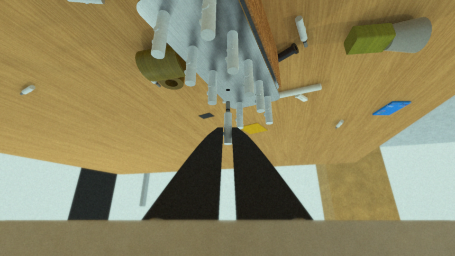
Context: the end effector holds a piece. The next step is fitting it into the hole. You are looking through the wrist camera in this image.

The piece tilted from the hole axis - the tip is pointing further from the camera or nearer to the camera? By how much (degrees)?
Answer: 0°

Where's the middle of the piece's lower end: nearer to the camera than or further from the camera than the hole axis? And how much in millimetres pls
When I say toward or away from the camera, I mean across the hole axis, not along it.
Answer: 0.0 mm

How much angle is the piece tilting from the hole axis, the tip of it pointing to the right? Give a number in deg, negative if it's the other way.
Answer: 0
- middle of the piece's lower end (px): (227, 101)
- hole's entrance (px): (227, 90)
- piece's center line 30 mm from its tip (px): (228, 135)
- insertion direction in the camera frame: [0.00, -0.93, 0.36]
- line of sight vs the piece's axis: 61°
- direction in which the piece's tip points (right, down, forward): [0.00, -0.93, 0.36]
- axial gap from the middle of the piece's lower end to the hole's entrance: 11.7 mm
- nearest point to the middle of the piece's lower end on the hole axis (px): (227, 101)
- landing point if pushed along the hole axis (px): (227, 90)
